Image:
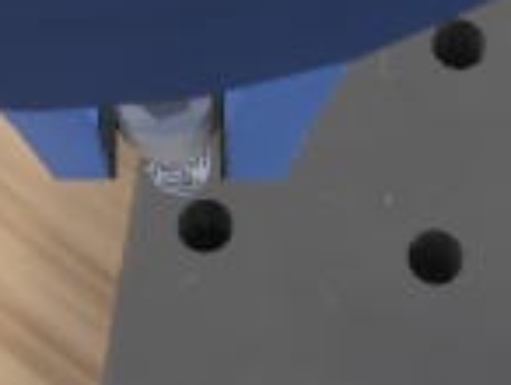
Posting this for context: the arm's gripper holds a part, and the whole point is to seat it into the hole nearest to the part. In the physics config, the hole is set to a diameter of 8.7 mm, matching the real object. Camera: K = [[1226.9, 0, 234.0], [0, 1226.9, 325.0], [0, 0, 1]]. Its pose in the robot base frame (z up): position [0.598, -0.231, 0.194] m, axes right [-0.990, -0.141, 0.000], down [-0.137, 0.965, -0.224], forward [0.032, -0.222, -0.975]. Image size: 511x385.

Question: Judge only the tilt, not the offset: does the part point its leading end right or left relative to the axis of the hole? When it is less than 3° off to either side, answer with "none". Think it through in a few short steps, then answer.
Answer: Leading end at [180, 168]
20 mm back along its center line: [168, 111]
If it were straight, that would be at [172, 108]
The difference has a component of 4.7 px left
At about 8.59 px/mm, that's 4.7 / 8.59 = 0.5 mm
Its top leans asin(0.5 / 20) = 1° that way, so its leading end points right
Answer: none
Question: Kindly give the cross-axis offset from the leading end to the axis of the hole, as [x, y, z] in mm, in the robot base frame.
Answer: [-2.7, -0.5, 0.0]
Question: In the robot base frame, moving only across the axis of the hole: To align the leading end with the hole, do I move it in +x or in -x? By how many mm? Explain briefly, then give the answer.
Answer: Move right ≈ 2.7 mm, along [-0.97, -0.24, 0.00]
Move away from the camera ≈ -0.2 mm, along [0.24, -0.97, 0.00]
x: 2.7 × -0.97 + -0.2 × 0.24 = -2.7 mm
Answer: -x, 2.7 mm
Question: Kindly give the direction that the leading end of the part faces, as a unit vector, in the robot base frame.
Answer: [-0.02, -0.03, -1.00]
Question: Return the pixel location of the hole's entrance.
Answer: [205, 225]
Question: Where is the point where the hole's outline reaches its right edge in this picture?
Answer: [233, 223]
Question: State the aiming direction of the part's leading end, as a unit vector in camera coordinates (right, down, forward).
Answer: [0.02, 0.20, 0.98]
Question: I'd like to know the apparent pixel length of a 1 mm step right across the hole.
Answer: 6.6
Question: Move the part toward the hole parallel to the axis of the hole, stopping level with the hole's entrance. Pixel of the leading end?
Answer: [187, 226]
